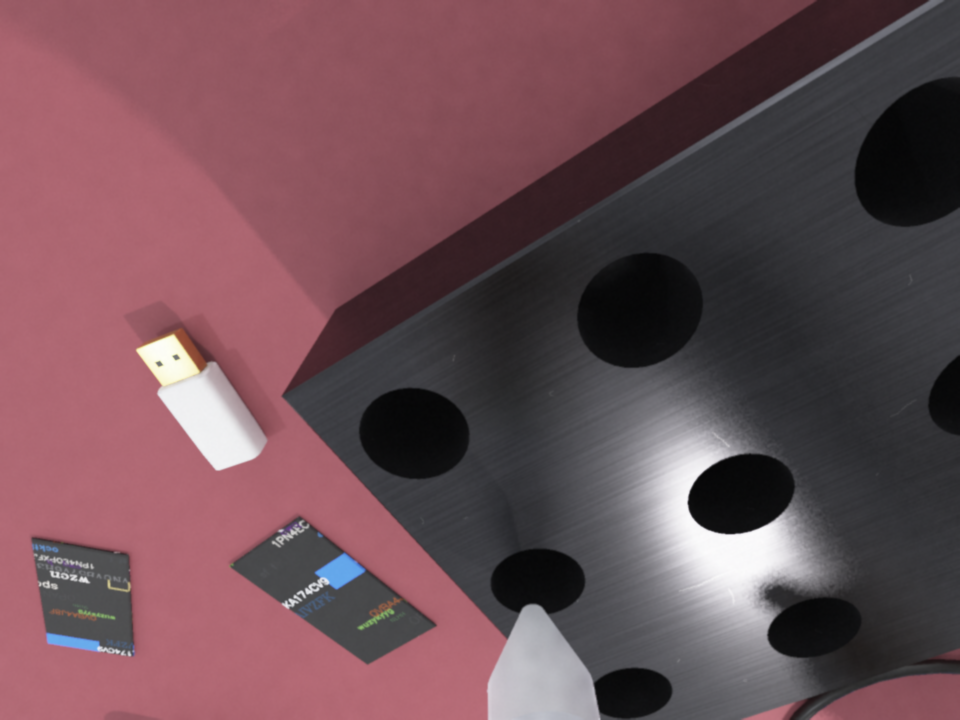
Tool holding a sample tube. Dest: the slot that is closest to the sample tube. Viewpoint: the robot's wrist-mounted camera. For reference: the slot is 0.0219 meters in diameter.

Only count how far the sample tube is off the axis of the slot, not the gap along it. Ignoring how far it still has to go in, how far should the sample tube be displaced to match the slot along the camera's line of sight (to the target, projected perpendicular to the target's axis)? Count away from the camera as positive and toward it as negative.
-2.6 mm
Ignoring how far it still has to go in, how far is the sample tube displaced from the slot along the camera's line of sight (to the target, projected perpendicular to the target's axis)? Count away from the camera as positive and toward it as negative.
+2.6 mm
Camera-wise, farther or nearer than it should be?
Farther
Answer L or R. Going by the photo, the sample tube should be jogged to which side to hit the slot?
R
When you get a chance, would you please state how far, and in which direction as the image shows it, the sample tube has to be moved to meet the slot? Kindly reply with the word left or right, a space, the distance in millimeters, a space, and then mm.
right 1.8 mm
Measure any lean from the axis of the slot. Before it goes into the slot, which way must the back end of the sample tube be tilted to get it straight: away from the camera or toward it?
The back end must be tilted 4.3° away from the camera.
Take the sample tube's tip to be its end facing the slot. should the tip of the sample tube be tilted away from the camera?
no
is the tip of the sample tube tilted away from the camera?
yes
